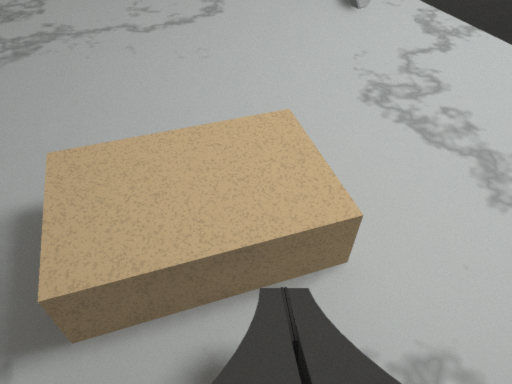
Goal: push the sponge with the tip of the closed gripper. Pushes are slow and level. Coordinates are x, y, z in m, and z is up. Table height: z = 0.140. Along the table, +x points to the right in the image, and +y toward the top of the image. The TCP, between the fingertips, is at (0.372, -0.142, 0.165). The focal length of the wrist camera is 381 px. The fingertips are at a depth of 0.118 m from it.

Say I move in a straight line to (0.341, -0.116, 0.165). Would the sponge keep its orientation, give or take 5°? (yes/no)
no

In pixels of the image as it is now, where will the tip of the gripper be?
(193, 232)

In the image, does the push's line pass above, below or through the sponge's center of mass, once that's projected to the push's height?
Below it
